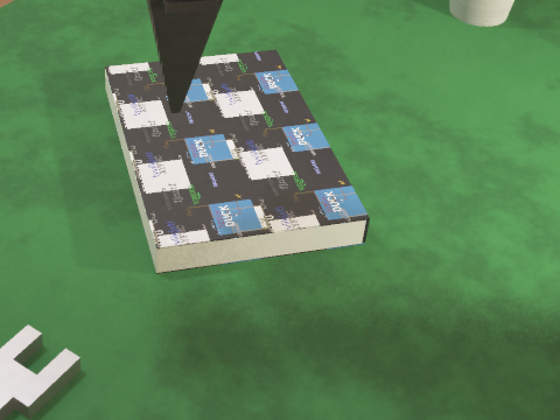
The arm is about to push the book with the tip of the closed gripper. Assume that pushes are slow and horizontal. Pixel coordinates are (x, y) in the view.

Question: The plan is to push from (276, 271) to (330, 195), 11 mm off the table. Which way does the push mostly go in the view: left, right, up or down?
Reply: up

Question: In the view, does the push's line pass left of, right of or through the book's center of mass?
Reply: Right of it

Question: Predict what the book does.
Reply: It slides, and turns counterclockwise by about 20° (seen from above).
